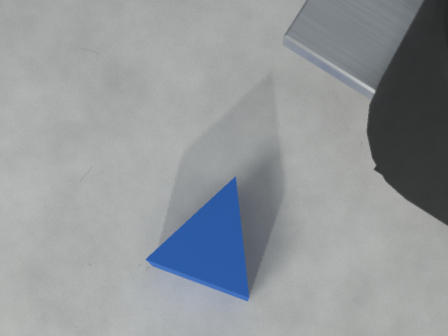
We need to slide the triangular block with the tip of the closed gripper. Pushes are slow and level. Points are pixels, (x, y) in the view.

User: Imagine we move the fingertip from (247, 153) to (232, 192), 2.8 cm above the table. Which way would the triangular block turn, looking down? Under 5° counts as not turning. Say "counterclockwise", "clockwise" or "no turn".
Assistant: no turn
